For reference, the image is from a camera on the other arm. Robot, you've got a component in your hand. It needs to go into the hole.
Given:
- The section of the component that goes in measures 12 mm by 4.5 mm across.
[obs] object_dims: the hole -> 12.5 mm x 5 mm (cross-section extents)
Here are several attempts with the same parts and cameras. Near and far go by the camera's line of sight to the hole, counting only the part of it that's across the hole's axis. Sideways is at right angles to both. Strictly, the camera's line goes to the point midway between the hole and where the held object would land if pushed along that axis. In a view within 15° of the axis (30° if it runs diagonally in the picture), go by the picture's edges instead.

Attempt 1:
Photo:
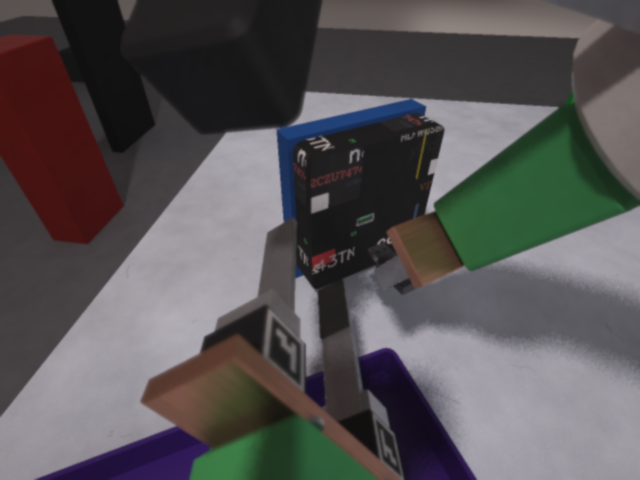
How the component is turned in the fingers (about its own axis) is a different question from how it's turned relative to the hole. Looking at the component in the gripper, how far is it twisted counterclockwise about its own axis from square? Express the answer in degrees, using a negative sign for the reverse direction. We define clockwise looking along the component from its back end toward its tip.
-1

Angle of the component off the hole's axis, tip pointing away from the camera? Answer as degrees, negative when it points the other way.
0

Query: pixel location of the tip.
x=375, y=247

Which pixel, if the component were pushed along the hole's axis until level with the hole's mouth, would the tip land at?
x=357, y=229

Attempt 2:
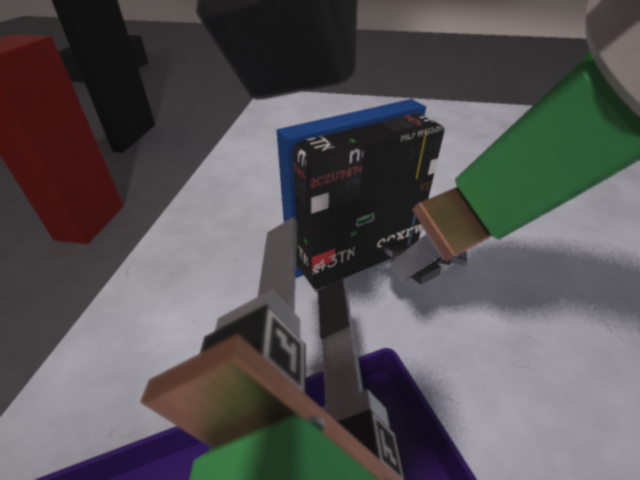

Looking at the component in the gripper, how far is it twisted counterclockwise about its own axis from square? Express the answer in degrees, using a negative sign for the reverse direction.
0

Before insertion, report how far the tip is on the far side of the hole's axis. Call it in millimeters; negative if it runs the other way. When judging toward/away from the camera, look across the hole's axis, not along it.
8.6

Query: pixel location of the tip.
x=388, y=243

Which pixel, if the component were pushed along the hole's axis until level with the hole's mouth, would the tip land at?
x=370, y=226

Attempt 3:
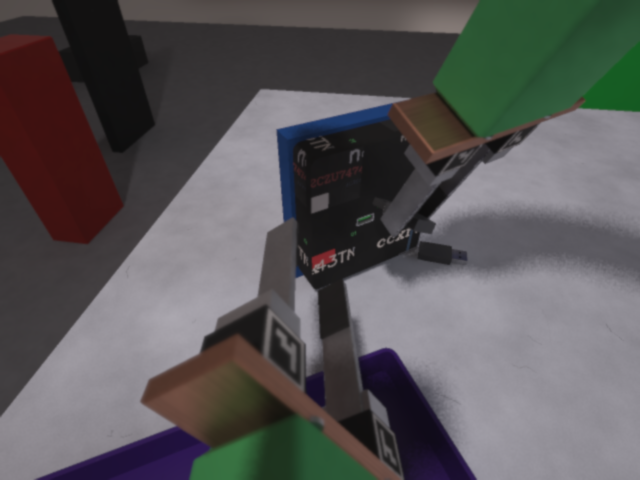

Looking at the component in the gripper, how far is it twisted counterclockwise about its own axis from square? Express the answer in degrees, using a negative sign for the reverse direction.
-28

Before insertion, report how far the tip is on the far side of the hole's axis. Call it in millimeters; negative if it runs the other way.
-14.9

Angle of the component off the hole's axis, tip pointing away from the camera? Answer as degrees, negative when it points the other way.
5

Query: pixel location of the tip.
x=380, y=202

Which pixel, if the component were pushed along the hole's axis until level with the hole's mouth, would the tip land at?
x=369, y=193

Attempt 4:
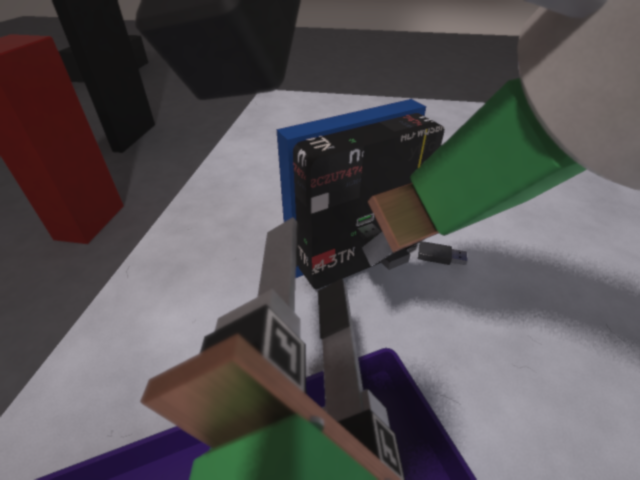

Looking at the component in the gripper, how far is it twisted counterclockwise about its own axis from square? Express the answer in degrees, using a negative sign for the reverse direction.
-1

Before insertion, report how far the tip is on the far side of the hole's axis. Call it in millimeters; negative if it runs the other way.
4.8

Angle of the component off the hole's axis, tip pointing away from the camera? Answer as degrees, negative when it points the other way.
0

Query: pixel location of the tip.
x=364, y=228

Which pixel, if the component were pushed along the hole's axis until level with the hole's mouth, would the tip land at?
x=363, y=227

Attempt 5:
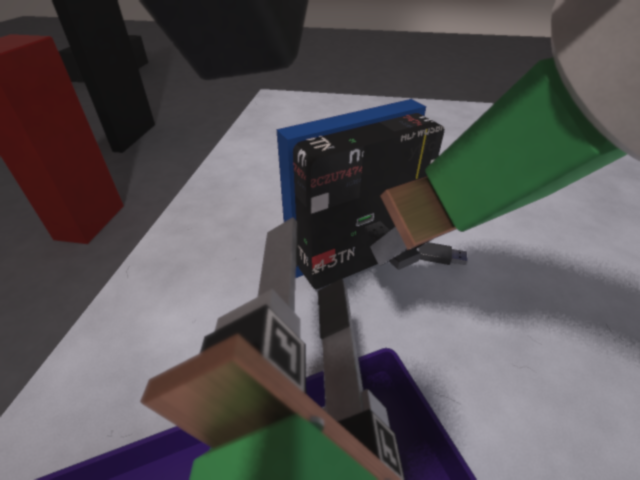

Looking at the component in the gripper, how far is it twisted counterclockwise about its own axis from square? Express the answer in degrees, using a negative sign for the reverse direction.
0

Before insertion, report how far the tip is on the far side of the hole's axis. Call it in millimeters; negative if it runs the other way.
0.0

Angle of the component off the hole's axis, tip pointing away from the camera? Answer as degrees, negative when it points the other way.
0

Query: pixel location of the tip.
x=372, y=226

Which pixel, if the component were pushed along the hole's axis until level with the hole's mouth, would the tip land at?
x=365, y=219

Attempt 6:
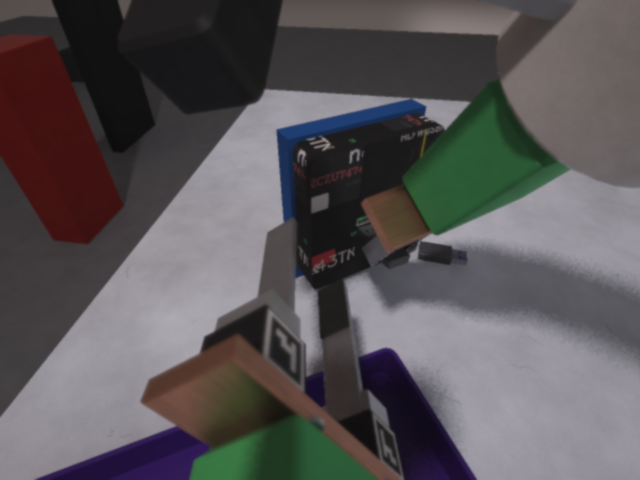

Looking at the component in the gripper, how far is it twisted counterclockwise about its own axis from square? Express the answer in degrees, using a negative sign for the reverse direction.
-8

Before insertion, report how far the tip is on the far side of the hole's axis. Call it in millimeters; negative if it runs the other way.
5.7

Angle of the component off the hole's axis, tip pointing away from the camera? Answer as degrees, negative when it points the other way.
0

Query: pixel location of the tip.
x=364, y=228

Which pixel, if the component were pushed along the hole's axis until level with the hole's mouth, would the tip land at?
x=364, y=228

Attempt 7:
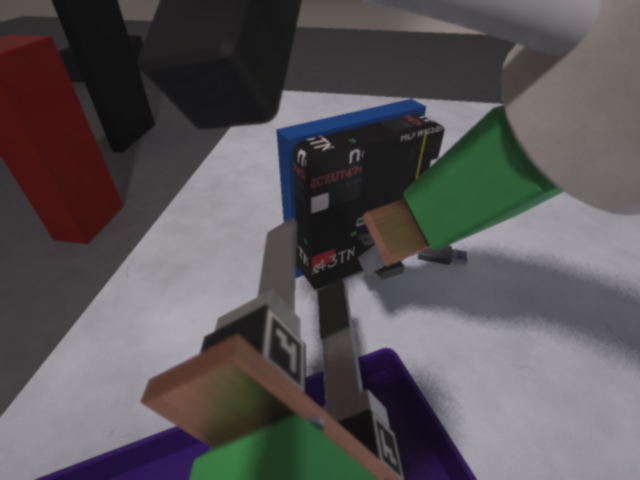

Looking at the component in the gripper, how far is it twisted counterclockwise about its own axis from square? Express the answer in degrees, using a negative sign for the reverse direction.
1

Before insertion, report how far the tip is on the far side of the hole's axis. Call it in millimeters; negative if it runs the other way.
11.6

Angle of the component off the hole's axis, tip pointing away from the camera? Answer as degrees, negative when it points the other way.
4

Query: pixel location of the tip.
x=365, y=236

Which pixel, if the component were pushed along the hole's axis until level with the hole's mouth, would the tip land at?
x=364, y=235

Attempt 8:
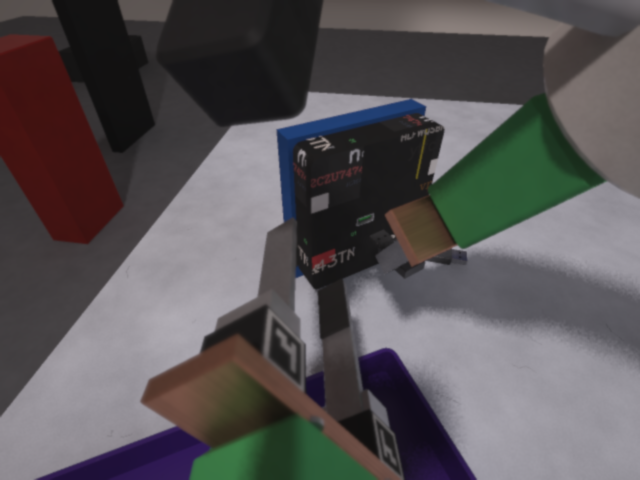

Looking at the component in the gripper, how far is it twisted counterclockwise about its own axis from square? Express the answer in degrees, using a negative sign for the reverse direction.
0

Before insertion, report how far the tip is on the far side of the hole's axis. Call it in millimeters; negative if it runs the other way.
8.0

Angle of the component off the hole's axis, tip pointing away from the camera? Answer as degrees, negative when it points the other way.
-3

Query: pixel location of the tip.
x=376, y=234

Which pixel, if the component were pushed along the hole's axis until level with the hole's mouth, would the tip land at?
x=368, y=227
